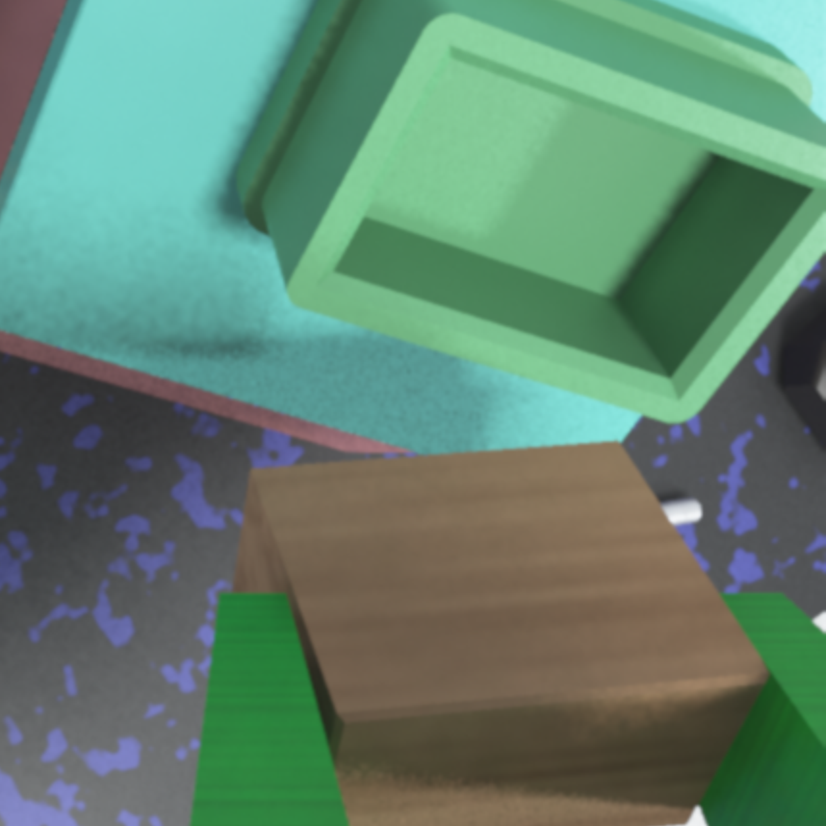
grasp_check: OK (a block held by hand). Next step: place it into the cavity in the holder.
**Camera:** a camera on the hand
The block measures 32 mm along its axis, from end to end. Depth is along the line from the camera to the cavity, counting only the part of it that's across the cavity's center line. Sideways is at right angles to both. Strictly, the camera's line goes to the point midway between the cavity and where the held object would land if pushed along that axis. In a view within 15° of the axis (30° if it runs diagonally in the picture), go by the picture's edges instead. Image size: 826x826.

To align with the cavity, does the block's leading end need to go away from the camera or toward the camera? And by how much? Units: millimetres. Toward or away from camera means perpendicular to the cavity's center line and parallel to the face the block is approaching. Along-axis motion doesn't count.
toward, 21.7 mm

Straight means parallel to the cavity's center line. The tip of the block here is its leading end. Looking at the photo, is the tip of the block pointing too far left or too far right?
It's pointing too far left.

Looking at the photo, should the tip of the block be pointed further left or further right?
It should be pointed further right.

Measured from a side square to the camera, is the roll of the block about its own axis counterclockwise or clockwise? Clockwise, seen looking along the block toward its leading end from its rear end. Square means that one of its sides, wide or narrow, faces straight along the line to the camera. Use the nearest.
clockwise

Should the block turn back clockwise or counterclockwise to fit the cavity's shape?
clockwise

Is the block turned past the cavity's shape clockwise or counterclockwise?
counterclockwise

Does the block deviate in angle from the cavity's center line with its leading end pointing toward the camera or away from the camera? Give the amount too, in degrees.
toward, 7 degrees

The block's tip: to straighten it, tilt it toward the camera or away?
Away, by 7°.

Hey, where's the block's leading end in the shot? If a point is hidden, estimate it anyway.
[413, 529]

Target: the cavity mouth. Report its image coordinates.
[573, 238]

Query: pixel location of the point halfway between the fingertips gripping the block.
[478, 648]

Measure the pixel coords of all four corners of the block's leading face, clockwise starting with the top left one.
[254, 468], [608, 441], [555, 583], [232, 611]

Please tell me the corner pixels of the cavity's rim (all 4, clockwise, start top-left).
[454, 64], [821, 195], [675, 387], [335, 279]

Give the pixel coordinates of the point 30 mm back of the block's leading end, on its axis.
[521, 763]

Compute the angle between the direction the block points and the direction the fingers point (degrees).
8 degrees

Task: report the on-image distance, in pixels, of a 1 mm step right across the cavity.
11.3

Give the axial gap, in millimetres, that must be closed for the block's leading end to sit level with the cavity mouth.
6.0 mm

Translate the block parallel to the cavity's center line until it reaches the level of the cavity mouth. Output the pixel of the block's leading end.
[401, 493]
